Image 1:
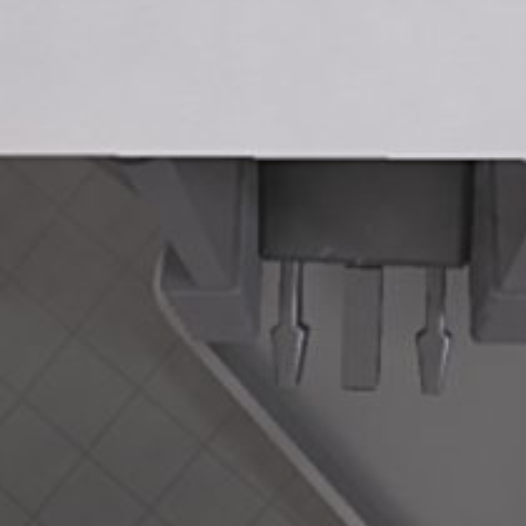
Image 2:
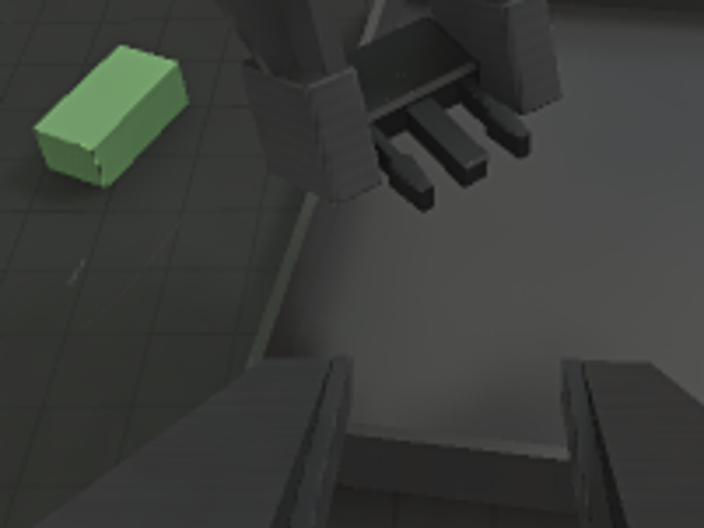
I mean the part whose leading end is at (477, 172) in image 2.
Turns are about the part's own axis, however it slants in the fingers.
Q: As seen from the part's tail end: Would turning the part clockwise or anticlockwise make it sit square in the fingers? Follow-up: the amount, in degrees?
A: Anticlockwise, 5.6°
